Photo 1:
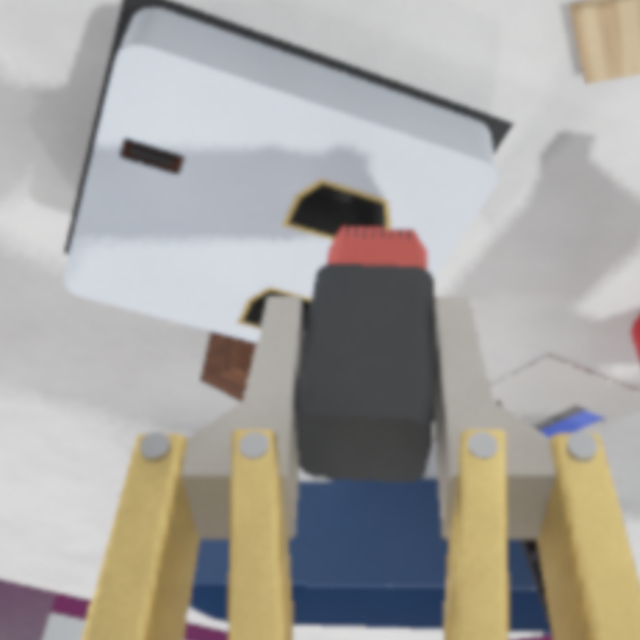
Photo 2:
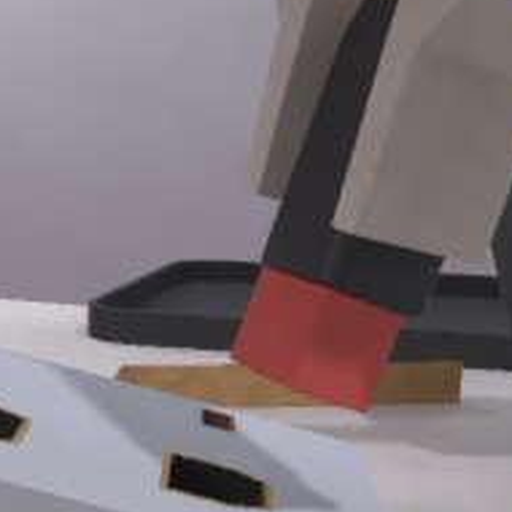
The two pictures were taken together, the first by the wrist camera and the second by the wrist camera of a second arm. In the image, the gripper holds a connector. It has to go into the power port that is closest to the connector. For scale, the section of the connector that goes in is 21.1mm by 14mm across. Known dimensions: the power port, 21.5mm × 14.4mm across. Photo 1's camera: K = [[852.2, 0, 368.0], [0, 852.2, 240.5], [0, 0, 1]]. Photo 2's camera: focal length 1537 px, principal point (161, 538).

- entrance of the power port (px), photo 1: (341, 215)
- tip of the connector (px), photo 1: (378, 253)
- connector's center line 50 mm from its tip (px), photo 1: (363, 436)
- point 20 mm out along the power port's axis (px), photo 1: (339, 276)
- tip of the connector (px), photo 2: (300, 388)
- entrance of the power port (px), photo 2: (217, 482)
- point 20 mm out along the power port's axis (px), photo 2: (254, 351)
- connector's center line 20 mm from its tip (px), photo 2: (352, 251)
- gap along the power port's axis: 17.6 mm
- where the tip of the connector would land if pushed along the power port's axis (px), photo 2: (266, 505)
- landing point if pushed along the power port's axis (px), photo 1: (377, 200)
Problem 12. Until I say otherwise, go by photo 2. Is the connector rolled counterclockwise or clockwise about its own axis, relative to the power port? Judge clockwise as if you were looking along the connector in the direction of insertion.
counterclockwise
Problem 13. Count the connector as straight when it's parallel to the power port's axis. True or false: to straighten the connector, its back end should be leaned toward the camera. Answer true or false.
true
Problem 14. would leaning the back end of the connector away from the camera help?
no
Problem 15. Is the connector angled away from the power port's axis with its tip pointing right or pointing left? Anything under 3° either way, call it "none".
left
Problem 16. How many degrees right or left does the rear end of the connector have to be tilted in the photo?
4° left.
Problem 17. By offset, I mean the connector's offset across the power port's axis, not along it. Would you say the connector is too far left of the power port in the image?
No
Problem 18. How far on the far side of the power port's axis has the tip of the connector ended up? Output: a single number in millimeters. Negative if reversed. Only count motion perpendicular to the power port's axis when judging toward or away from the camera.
-5.2
